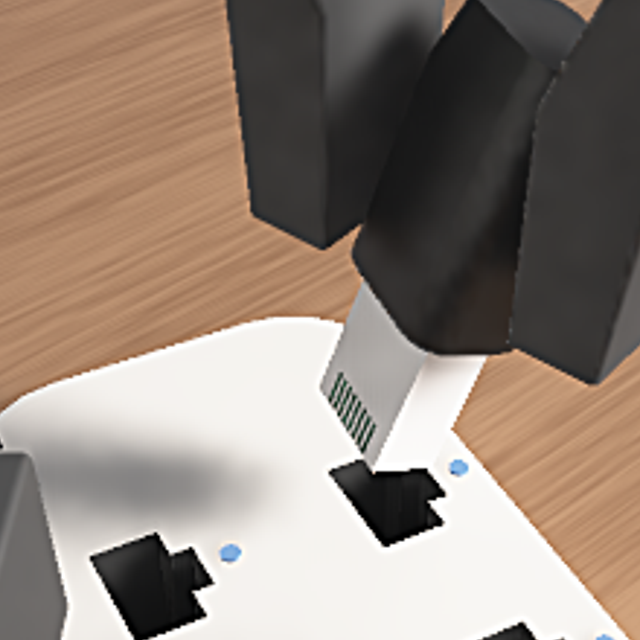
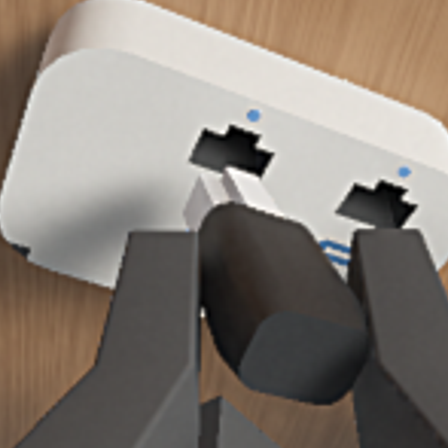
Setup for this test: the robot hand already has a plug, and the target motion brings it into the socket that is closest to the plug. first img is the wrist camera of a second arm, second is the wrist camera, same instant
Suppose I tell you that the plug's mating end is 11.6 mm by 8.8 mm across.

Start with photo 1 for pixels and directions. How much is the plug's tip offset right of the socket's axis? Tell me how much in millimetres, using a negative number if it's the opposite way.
-1.3
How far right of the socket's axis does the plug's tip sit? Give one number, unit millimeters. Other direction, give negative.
-1.3
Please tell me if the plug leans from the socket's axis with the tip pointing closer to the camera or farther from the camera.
Closer
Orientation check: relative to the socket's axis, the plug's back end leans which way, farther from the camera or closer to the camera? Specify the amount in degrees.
Farther, 4.7°
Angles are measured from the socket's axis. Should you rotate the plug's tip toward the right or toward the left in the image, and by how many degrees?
Toward the right, 18.6°
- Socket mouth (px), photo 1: (385, 496)
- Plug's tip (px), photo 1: (373, 428)
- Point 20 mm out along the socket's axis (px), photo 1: (390, 338)
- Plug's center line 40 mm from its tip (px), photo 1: (551, 40)
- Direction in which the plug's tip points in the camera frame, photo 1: [-0.35, 0.70, 0.62]
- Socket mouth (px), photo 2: (231, 157)
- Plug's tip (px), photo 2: (226, 204)
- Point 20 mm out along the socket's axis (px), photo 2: (230, 244)
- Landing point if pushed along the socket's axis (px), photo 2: (226, 164)
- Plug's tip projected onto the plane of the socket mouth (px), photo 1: (371, 501)
